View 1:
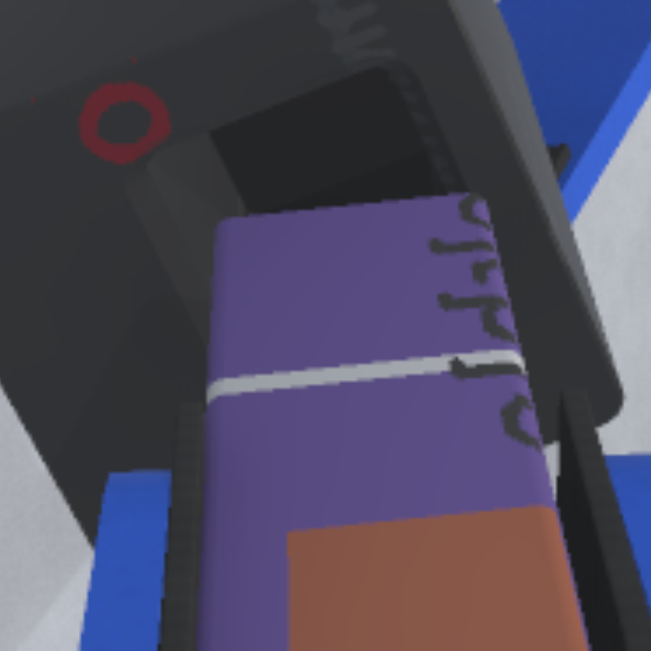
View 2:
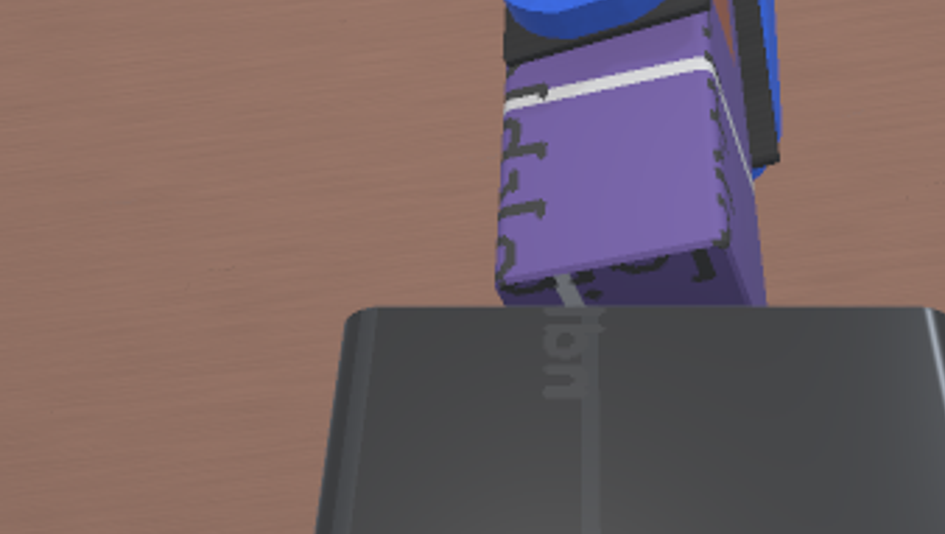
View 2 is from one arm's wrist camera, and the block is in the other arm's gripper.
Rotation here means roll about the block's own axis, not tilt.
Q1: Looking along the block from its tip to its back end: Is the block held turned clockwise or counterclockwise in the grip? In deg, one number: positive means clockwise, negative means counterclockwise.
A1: 5

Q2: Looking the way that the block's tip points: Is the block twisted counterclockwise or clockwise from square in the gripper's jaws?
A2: Counterclockwise

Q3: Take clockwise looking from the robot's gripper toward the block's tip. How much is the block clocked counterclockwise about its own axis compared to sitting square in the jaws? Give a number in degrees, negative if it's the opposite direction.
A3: 5

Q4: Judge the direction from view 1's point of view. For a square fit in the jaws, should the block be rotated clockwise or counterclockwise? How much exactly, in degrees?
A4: 5° clockwise

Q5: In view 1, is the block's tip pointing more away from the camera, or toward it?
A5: Away
